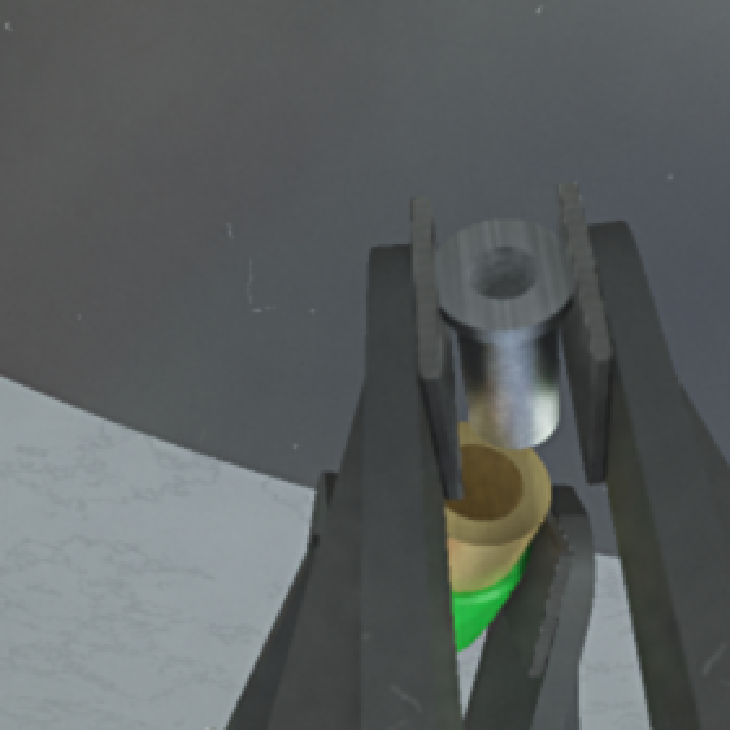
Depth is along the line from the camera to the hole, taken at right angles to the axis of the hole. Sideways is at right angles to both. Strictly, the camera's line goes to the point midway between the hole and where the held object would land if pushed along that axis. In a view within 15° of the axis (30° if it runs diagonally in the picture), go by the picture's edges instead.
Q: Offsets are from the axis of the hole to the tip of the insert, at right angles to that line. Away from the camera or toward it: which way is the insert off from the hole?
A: away
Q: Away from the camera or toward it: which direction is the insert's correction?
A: Toward the camera.
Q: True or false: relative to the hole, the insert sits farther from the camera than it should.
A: True
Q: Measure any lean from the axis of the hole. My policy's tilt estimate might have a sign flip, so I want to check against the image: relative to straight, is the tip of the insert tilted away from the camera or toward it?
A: The tip is tilted away from the camera.
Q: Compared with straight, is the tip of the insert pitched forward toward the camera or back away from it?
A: The tip is pitched back away from the camera.
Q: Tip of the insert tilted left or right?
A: Right
